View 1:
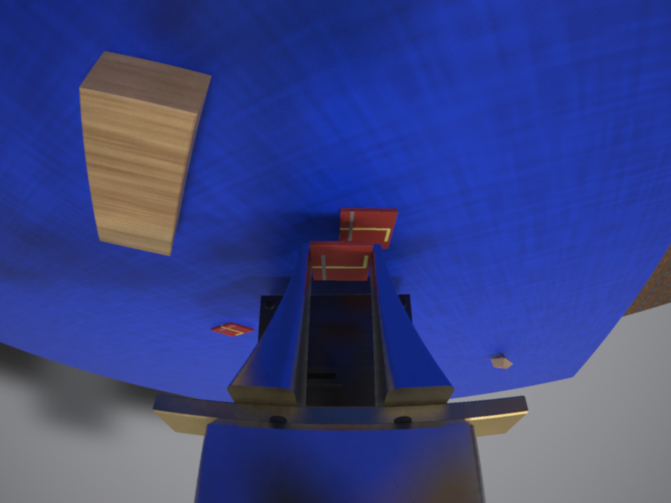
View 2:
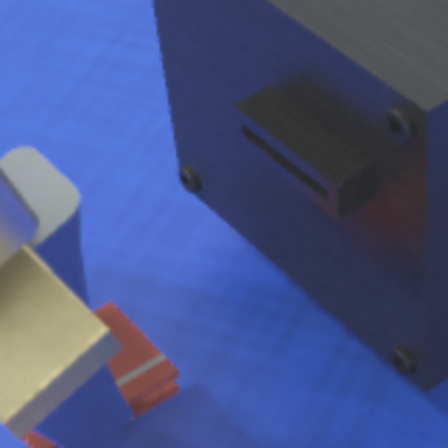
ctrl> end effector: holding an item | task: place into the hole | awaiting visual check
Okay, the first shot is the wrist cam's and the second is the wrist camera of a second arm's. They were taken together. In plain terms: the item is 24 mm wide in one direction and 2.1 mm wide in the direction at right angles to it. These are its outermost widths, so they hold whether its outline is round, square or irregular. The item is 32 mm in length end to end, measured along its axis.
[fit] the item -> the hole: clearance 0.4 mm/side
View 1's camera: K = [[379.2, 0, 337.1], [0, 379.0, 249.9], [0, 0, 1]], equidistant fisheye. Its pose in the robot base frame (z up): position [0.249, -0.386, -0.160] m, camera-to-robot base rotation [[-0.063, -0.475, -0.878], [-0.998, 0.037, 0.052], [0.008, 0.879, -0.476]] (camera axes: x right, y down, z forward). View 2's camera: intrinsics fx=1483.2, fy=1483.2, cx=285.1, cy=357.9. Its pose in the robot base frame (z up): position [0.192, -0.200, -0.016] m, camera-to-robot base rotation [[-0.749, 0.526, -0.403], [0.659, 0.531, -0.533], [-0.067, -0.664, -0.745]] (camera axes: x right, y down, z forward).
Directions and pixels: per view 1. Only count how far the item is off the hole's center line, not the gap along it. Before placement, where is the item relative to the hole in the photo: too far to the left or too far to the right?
It's too far to the right.
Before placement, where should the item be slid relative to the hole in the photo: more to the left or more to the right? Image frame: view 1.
It should be slid more to the left.
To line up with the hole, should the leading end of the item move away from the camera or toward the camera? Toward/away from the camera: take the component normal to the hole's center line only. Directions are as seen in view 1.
toward
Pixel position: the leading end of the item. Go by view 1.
x=340, y=278
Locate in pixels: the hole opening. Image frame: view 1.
x=310, y=375
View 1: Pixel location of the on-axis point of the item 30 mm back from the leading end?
x=341, y=246
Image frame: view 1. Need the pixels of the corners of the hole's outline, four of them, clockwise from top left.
x=284, y=372, x=335, y=372, x=335, y=378, x=284, y=378
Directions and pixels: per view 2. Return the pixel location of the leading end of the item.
x=145, y=338
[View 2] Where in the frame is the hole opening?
x=283, y=162
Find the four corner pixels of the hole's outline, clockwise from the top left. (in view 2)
x=241, y=123, x=327, y=190, x=327, y=202, x=243, y=135
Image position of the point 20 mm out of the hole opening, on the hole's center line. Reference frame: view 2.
x=194, y=213
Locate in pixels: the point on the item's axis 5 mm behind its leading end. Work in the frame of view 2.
x=124, y=350
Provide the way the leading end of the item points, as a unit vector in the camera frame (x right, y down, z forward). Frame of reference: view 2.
[0.79, -0.49, 0.36]
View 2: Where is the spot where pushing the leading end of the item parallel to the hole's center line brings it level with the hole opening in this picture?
x=251, y=274
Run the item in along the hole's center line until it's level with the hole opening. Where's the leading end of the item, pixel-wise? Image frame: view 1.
x=340, y=299
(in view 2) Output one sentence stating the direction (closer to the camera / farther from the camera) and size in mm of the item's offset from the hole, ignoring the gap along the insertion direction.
The item is 40 mm farther from the camera.
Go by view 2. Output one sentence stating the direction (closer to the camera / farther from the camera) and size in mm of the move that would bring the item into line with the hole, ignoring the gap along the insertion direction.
Move it 40 mm closer to the camera.
